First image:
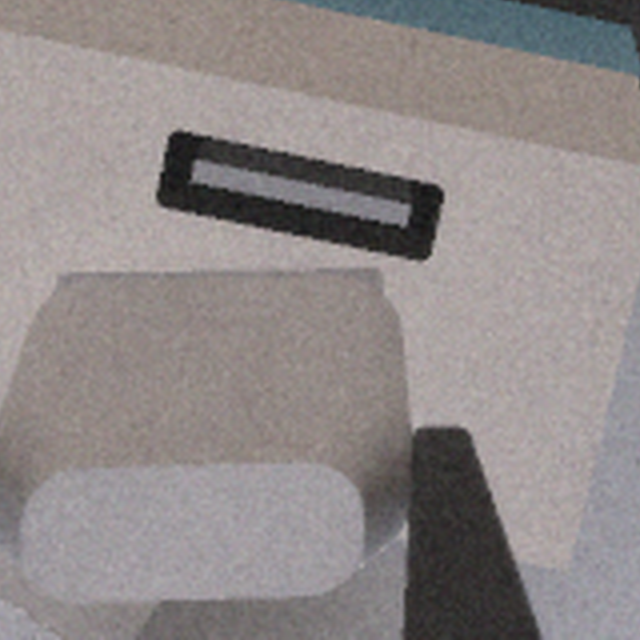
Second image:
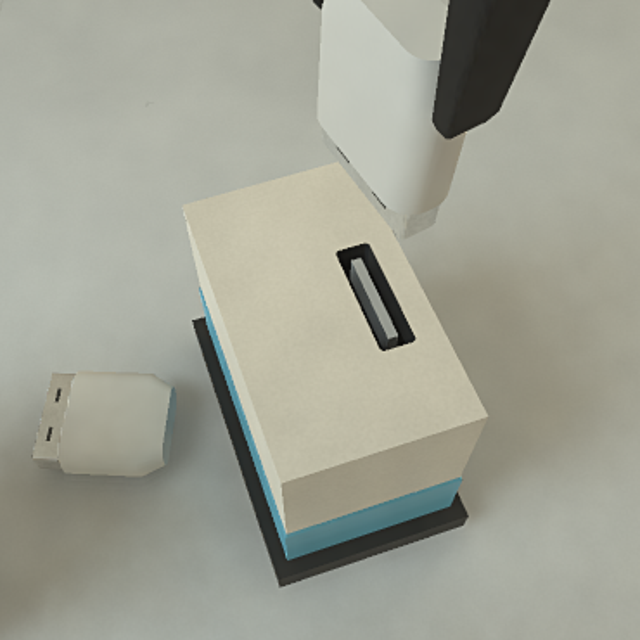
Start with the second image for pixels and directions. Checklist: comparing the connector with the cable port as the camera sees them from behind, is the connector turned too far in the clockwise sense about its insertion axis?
No
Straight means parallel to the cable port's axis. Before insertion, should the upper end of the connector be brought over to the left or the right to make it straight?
left
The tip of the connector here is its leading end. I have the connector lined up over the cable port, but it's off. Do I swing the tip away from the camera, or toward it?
Toward the camera.
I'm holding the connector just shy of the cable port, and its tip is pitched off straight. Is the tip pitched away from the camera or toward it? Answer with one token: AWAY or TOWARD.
AWAY
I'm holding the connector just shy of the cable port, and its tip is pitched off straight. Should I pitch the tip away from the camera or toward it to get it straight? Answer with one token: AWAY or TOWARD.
TOWARD
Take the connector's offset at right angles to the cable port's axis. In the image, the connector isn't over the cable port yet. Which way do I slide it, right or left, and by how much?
Right, 2.0 mm
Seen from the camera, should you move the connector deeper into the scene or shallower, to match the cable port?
Shallower
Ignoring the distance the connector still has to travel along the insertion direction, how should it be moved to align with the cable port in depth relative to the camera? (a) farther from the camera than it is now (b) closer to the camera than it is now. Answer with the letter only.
b
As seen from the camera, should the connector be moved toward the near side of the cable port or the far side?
near
